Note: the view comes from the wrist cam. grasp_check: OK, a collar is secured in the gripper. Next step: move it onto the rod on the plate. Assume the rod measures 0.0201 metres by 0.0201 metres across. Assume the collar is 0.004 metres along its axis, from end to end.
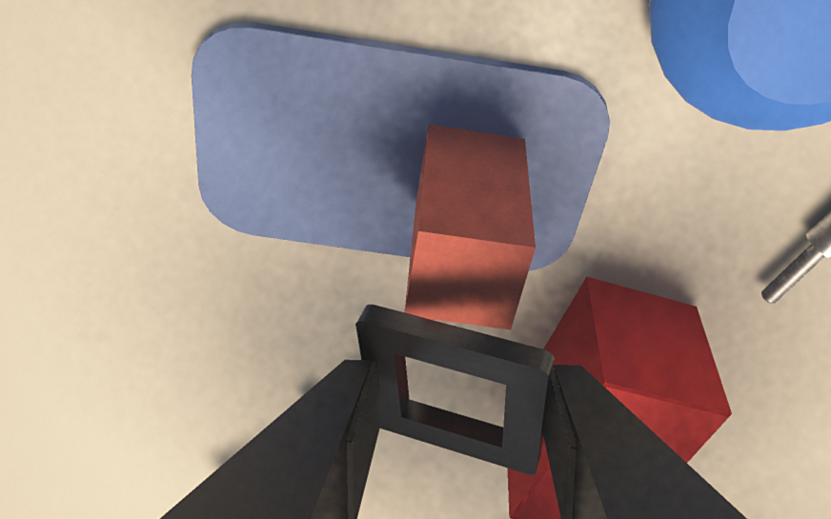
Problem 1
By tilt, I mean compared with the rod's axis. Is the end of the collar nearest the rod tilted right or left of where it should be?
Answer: right
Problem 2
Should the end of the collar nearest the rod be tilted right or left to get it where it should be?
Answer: left
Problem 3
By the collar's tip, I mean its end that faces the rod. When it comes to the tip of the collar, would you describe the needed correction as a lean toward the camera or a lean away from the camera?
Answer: Away
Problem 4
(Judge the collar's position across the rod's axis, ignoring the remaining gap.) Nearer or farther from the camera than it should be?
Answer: farther
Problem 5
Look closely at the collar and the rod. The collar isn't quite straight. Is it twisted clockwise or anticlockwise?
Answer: anticlockwise
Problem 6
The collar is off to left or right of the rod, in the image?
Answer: Left
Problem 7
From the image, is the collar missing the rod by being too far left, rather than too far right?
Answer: Yes
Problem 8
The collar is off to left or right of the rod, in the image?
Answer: Left
